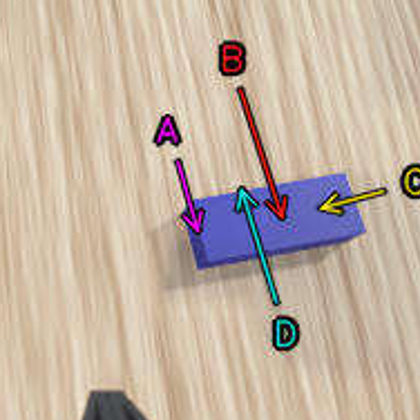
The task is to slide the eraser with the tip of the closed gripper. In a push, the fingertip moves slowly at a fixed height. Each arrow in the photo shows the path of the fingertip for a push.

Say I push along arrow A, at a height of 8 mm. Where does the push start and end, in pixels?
From (177, 161) to (197, 230)

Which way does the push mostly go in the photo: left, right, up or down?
down

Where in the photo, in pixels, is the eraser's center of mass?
(270, 221)

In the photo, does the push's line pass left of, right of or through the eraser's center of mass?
Left of it

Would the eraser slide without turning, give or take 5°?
No.
